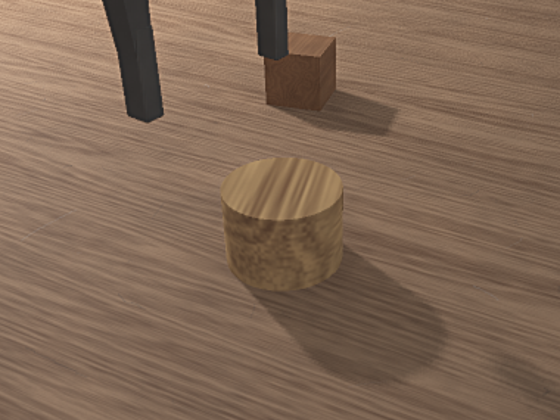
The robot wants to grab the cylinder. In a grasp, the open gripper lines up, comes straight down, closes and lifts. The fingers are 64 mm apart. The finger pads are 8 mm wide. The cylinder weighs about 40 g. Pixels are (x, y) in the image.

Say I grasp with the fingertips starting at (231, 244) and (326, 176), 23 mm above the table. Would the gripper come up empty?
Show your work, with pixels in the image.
Way in: clear.
The fingers overlap it by 11 mm from their tips.
Width at the pads: 49 mm
Once gripped, the pads press on it head-on.
Weight: about 40 g
Center of mass: (283, 221), 1 mm horizontally from the middle of where it's gripped
The pads can hold that.
Answer: No.
